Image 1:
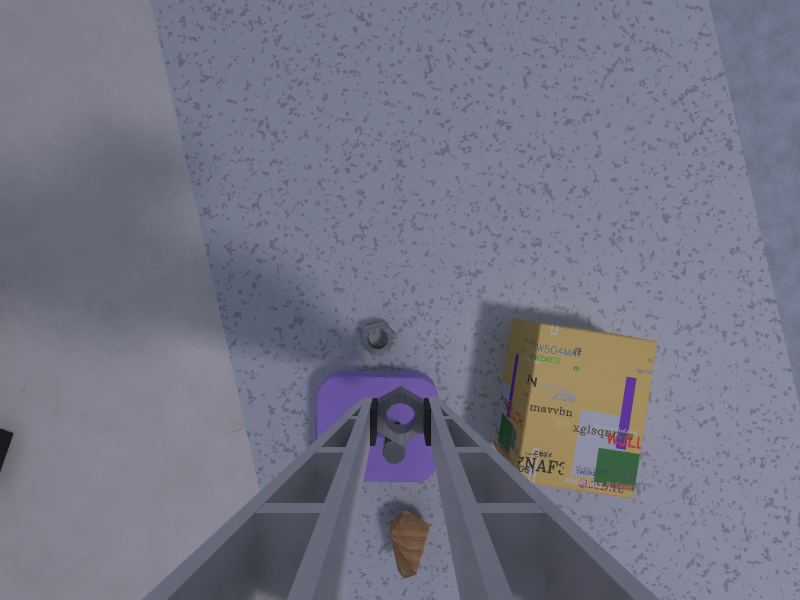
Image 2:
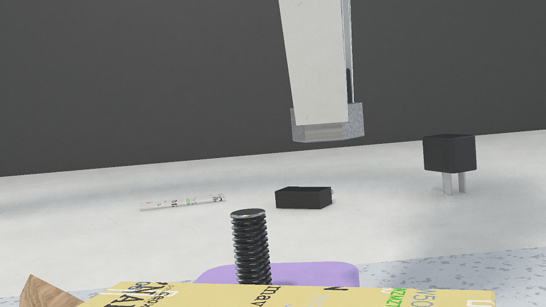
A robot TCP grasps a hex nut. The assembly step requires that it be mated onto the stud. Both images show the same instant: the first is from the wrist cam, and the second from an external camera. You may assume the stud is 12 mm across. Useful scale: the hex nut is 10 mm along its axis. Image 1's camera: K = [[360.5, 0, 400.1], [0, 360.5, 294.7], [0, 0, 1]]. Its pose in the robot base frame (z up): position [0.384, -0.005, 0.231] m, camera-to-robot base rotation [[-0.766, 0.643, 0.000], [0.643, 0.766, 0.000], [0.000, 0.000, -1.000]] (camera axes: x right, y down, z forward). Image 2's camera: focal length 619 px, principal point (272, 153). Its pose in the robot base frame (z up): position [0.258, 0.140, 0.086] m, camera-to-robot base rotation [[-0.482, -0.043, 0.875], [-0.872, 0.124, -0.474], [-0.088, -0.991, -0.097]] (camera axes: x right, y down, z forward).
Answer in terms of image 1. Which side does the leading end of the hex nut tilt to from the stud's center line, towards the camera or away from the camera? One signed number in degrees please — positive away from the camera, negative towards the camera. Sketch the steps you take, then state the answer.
Leading end at (400, 410)
10 mm back along its center line: (400, 418)
If it were straight, that would be at (400, 418)
The difference has a component of 0.0 px towards the camera
At about 2.41 px/mm, that's 0.0 / 2.41 = 0.0 mm
Its tail end leans asin(0.0 / 10) = 0° that way
Answer: 0

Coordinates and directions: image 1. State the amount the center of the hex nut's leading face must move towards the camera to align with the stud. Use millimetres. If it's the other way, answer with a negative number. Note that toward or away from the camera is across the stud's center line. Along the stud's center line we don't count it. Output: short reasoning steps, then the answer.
Image 1: leading end at (400, 410), stud at (394, 452)
Image 2: leading end at (328, 138), stud at (247, 211)
Let g be the gap along the axis, d the offset away from image 1's camera, and s the offset to the right in image 1
s ≈ 2.6 mm
In image 1 it looks -17.3 mm out along the axis: 0.4 g + 0.92 d - 0.01 s = -17.3
In image 2 it looks 19.9 mm out along the axis: 0.98 g + 0.05 d - 0.18 s = 19.9
Solving: g = 22.2 mm, d = -28.4 mm
Answer: -28.4
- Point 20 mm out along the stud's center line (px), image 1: (393, 472)
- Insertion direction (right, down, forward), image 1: [0.00, 0.00, 1.00]
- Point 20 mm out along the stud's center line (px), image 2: (242, 150)
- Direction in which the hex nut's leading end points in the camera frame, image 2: [0.09, 0.99, 0.10]
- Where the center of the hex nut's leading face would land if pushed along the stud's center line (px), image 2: (333, 209)
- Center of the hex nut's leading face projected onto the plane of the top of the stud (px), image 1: (400, 396)

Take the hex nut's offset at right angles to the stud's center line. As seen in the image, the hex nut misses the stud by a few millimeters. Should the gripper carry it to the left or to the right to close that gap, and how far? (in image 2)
To the left, 27.4 mm
